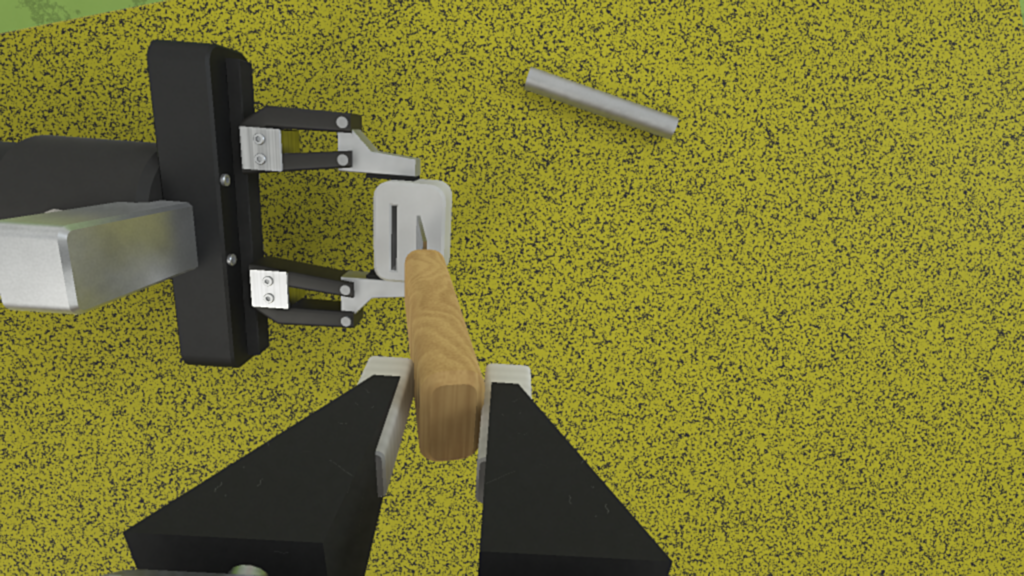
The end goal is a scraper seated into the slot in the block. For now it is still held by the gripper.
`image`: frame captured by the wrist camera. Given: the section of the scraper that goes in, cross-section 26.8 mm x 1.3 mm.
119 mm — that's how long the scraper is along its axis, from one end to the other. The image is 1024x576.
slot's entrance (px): (393, 238)
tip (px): (416, 242)
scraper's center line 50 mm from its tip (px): (426, 289)
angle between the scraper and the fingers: 14 degrees
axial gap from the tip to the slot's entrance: 6.5 mm
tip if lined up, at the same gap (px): (390, 241)
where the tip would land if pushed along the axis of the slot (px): (419, 239)
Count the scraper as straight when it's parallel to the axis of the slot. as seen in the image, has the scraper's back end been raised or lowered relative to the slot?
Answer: it's been lowered.
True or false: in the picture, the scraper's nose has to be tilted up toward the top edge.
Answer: False
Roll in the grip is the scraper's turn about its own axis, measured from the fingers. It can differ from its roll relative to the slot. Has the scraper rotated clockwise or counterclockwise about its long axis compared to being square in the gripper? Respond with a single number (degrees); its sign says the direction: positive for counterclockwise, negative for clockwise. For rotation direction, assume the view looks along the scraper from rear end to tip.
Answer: -1
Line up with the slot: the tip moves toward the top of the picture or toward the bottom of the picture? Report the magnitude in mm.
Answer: up, 0.2 mm
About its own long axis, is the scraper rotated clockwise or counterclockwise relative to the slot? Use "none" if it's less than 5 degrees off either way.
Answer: none
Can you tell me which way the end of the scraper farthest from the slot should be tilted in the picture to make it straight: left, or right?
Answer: Left
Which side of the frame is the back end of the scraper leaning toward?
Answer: Right
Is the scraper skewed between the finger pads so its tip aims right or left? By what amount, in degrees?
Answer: left, 13 degrees
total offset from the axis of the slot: 10.8 mm
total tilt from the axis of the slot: 15 degrees
